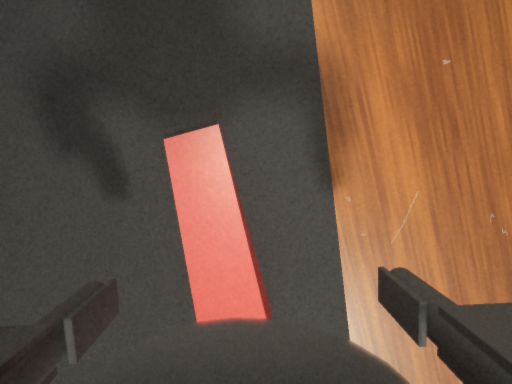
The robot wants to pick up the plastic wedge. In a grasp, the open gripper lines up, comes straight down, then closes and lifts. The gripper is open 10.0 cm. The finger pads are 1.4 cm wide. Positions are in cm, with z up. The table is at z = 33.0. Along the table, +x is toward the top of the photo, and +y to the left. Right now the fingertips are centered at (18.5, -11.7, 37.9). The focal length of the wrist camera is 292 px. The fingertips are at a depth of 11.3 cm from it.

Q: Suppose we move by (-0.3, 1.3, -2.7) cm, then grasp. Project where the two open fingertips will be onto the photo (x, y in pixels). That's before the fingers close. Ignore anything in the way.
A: (117, 275) and (326, 265)

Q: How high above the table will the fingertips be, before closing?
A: 2.2 cm

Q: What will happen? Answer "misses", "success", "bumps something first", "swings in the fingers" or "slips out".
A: success

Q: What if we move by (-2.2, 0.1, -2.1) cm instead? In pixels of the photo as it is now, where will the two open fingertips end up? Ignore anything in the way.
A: (139, 318) and (353, 308)

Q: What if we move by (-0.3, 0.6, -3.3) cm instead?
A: (136, 271) and (336, 262)
